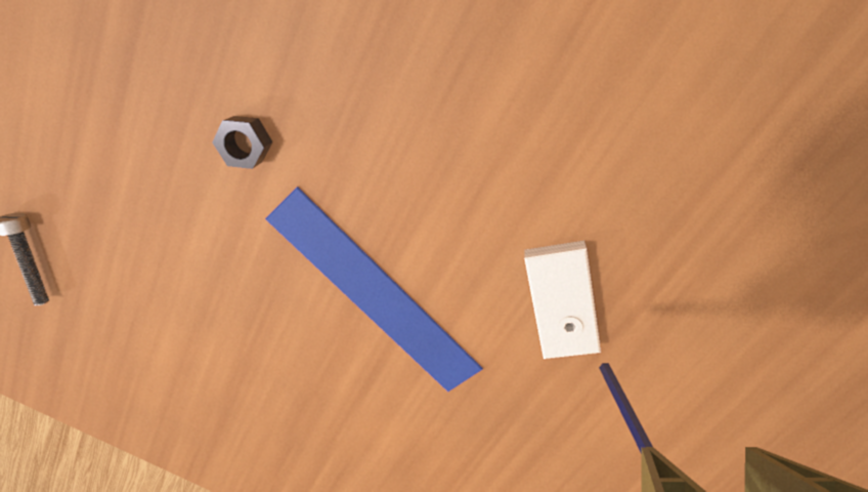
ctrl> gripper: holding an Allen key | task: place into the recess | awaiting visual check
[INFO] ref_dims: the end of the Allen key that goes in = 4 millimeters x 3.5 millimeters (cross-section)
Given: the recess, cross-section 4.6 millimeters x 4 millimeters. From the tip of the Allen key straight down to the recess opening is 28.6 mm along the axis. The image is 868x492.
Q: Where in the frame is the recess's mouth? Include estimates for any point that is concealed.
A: (570,327)
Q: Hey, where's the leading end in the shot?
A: (604,367)
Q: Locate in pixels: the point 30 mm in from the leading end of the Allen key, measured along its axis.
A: (638,433)
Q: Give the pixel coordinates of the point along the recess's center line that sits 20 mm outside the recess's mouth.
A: (575,361)
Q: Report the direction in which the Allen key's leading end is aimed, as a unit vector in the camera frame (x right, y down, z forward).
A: [0.00, -0.37, 0.93]
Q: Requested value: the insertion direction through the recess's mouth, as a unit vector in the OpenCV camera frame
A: [0.13, -0.42, 0.90]
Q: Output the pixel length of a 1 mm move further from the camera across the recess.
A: 2.3
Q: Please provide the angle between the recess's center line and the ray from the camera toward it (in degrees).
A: 34°
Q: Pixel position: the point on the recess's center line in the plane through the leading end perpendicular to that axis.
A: (578,377)
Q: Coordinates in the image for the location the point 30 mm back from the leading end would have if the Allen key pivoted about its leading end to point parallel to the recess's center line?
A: (622,438)
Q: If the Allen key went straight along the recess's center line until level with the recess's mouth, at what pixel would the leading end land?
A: (592,317)
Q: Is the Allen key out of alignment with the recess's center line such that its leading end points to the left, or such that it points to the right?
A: left
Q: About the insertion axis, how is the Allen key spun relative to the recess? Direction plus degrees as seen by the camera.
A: CW 13°
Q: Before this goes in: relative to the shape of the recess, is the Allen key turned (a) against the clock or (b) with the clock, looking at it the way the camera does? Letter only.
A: b
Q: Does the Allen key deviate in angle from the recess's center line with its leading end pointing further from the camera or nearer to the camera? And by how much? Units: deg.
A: further, 1°
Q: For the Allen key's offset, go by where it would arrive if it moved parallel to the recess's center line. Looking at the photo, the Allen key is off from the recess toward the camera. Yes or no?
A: Yes
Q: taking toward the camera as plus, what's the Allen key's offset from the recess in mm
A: +2.6 mm
